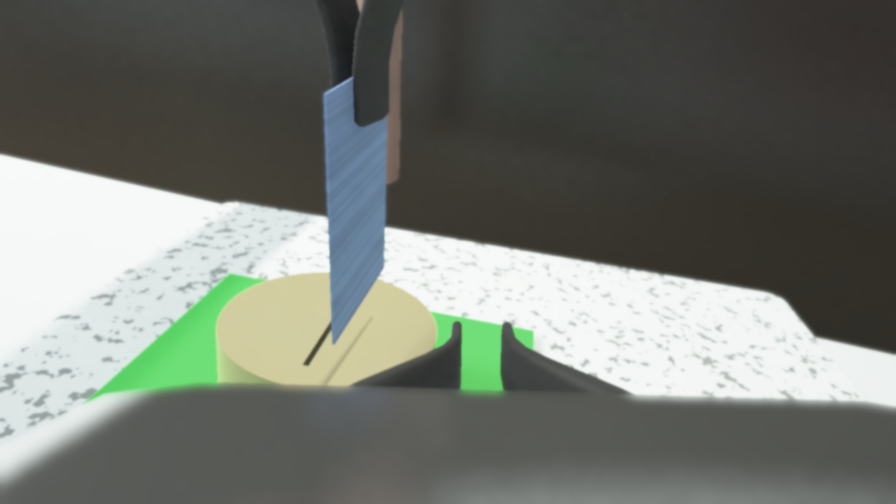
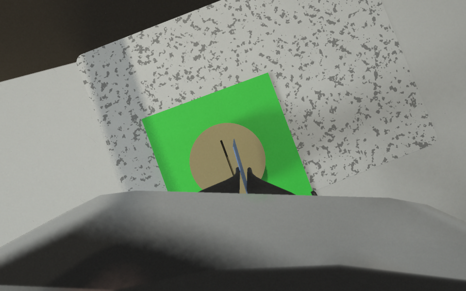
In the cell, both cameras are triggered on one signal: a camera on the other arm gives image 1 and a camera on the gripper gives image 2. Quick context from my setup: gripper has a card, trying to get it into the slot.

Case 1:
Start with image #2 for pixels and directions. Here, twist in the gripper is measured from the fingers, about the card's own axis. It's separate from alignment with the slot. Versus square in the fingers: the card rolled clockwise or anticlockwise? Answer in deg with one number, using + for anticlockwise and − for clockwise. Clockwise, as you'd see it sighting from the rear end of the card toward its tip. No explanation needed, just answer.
17
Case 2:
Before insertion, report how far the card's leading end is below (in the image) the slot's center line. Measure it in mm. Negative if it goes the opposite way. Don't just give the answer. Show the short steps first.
Tip at [241, 163], slot at [229, 163]
Gap along the axis ≈ 15.0 mm
Pushed straight in, it lands at [240, 162]
Its miss has a component of 1.1 px toward the top of the picture
Scale that way ≈ 0.88 px/mm
Offset = 1.1 / 0.88 = 1.2 mm
So: -1.2
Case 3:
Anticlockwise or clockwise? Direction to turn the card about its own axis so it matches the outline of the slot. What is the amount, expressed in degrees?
4° anticlockwise
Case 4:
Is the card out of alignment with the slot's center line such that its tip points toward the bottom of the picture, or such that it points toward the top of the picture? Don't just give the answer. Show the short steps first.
Tip at [241, 163]
50 mm back along its center line: [242, 173]
If it were straight, that would be at [243, 167]
The difference has a component of 5.9 px toward the bottom of the picture
At about 1.18 px/mm, that's 5.9 / 1.18 = 5.0 mm
Its rear end leans asin(5.0 / 50) = 6° that way, so its tip points toward the top of the picture
So: Up
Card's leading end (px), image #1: [360, 302]
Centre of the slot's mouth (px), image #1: [330, 326]
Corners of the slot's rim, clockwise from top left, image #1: [348, 293], [353, 294], [308, 366], [302, 364]
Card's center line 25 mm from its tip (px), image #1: [360, 245]
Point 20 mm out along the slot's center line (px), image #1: [333, 281]
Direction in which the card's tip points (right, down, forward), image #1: [-0.07, 0.87, 0.49]
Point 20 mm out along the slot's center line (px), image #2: [229, 164]
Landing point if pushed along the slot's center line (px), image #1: [358, 335]
